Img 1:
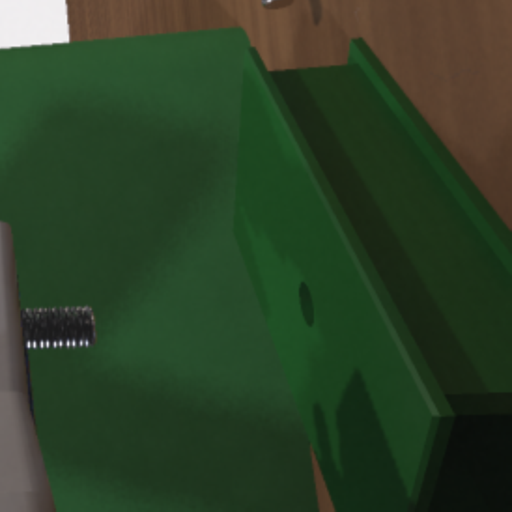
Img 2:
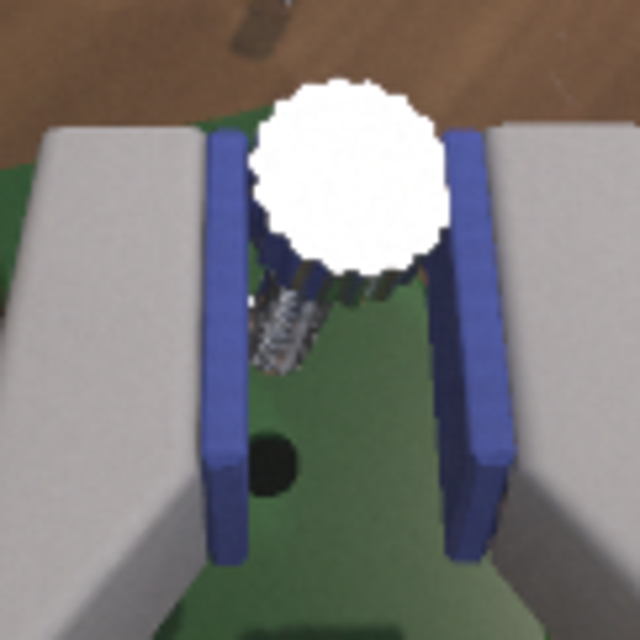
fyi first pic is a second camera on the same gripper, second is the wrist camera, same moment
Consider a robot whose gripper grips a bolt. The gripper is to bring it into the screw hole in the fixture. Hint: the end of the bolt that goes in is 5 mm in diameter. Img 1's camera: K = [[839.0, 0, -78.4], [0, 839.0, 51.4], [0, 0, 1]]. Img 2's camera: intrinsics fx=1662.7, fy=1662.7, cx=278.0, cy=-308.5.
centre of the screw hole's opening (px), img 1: x=306, y=304
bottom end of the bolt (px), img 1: x=91, y=326
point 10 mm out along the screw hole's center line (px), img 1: x=221, y=308
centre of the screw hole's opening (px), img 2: x=266, y=463
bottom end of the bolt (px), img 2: x=273, y=340
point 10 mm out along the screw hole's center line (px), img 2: x=266, y=412
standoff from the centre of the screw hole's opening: 26.0 mm
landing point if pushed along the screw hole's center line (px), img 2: x=272, y=486
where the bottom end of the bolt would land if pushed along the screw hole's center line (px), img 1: x=311, y=316
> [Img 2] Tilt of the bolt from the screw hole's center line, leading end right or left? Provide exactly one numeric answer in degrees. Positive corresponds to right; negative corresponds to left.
-10
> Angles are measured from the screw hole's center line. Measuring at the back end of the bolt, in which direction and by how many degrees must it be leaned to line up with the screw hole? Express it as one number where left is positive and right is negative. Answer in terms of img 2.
+10°
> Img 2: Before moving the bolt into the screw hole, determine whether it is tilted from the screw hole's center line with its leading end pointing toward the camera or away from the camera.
away
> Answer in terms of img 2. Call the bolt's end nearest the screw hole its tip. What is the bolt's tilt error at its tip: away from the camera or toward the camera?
The tip is off by 4° away from the camera.
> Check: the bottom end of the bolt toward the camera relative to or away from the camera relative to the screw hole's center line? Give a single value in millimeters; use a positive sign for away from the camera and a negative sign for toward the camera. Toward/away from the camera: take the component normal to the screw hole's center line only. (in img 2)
-1.8
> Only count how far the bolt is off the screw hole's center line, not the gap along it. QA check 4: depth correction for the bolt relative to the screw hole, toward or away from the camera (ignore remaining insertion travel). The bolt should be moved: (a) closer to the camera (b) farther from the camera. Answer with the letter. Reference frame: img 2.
b
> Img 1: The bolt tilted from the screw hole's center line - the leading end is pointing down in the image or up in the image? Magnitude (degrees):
down, 1°
